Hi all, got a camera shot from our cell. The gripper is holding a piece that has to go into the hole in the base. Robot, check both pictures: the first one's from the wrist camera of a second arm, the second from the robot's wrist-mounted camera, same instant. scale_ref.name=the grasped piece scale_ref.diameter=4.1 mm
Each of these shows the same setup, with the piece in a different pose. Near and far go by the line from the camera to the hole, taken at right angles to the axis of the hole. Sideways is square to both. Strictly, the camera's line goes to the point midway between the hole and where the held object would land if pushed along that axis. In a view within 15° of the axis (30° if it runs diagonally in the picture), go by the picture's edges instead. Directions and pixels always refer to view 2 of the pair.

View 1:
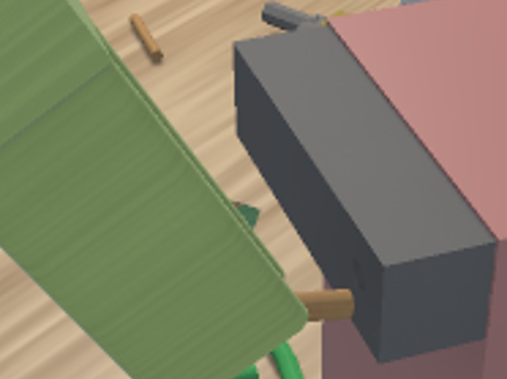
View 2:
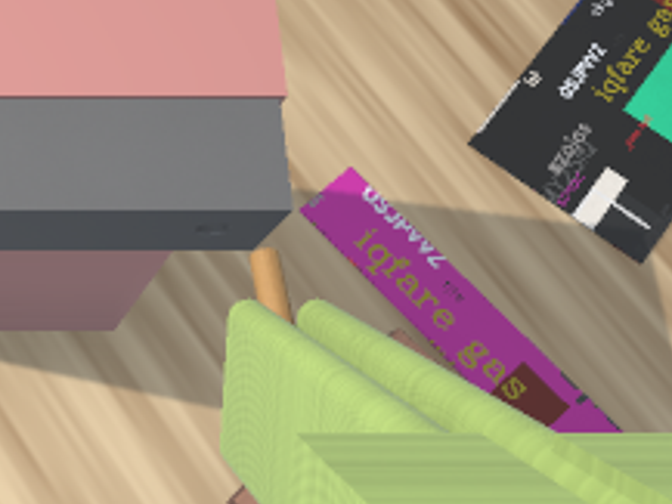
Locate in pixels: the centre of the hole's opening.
(211, 229)

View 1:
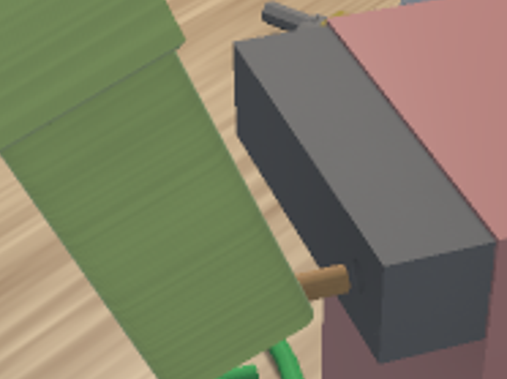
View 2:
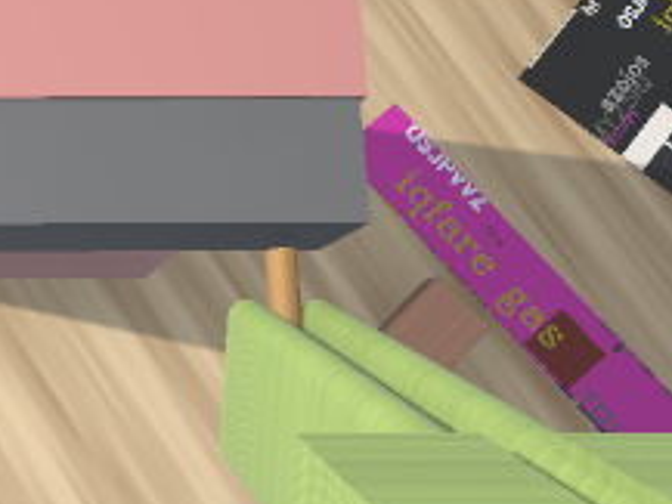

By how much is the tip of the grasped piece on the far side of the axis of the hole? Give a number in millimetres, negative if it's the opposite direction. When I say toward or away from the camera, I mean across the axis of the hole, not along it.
-0.1

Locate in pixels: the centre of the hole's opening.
(279, 236)

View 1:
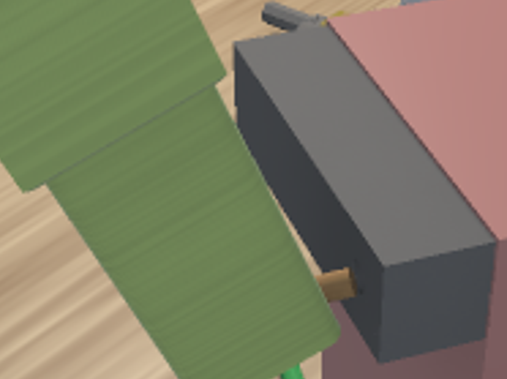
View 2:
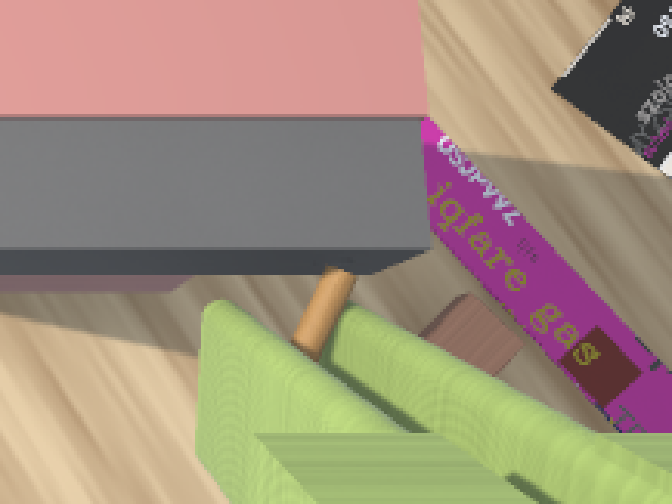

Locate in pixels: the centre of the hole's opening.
(333, 262)

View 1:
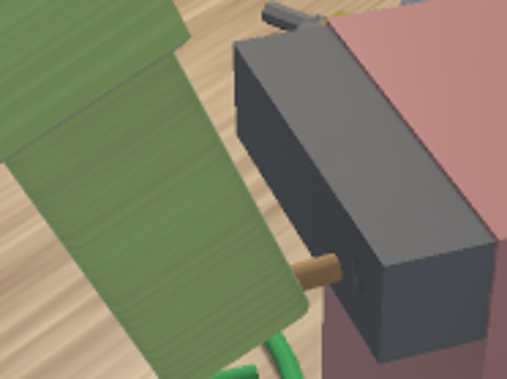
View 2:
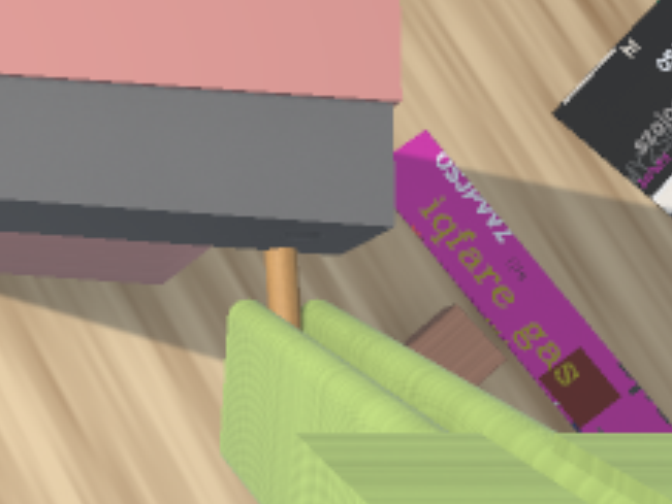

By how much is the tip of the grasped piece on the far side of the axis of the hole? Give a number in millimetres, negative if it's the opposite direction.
-1.1

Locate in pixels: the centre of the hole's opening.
(302, 236)

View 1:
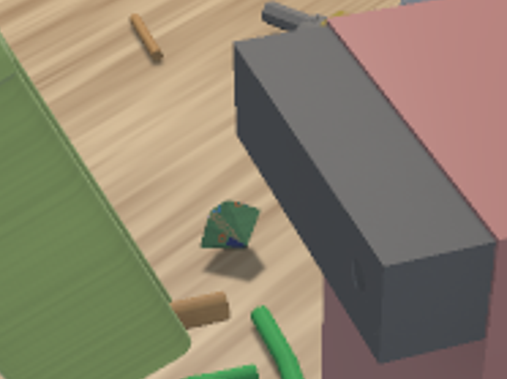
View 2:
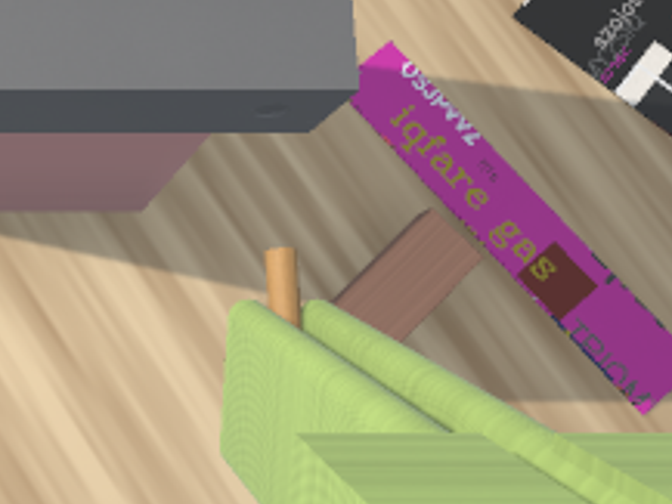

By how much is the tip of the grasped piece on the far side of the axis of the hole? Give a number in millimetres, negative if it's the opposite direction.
0.0

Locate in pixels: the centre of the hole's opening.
(271, 110)
